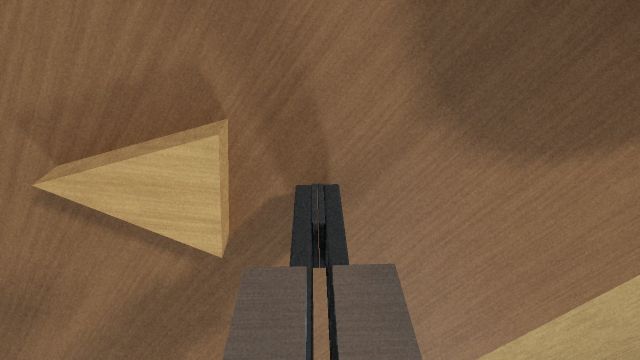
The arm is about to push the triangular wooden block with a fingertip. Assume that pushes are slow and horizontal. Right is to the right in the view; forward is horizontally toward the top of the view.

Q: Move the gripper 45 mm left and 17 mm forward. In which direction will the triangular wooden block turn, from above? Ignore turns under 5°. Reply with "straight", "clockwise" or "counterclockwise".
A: counterclockwise
